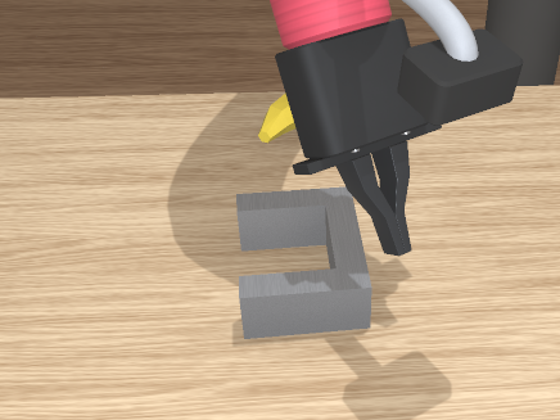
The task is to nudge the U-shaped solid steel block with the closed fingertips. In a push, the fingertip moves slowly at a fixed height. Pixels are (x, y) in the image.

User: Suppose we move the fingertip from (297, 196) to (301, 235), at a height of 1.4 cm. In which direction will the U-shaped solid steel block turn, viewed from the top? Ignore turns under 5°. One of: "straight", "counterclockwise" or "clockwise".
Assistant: straight
